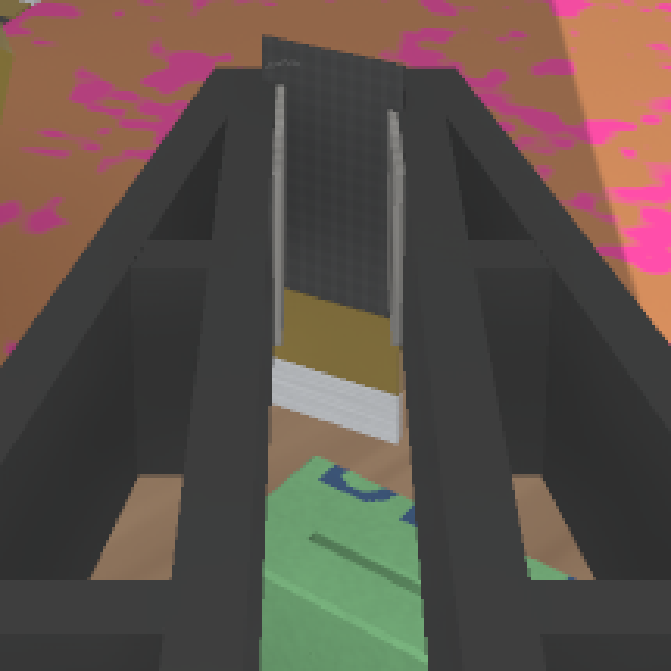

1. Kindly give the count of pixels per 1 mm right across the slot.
13.0

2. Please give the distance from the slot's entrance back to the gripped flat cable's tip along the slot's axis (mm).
14

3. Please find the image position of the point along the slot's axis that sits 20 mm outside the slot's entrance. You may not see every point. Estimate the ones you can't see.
[393, 342]

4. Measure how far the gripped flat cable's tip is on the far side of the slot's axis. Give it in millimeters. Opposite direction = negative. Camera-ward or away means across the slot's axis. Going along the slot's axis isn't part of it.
-2

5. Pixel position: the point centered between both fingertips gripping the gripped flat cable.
[334, 145]

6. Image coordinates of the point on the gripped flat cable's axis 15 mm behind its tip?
[331, 238]

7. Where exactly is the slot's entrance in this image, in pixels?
[374, 563]

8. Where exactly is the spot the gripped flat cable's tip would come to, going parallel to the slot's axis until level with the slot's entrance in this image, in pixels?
[319, 575]

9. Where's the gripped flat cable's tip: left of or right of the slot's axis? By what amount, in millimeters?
4 mm left

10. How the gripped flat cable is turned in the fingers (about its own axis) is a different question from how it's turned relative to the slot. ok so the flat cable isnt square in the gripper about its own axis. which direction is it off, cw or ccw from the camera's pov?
cw

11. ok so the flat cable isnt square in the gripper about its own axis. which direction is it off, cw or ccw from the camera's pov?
cw

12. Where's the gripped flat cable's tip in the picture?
[331, 420]

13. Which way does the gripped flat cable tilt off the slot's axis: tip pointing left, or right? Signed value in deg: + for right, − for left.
4

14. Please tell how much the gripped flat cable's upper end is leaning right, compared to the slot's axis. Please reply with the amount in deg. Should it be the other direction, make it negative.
-4

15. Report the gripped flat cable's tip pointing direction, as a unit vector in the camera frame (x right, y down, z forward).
[0.00, 0.96, 0.29]

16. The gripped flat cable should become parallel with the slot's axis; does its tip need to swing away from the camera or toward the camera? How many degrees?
2° away

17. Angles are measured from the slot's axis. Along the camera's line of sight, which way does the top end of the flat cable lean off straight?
Away from the camera
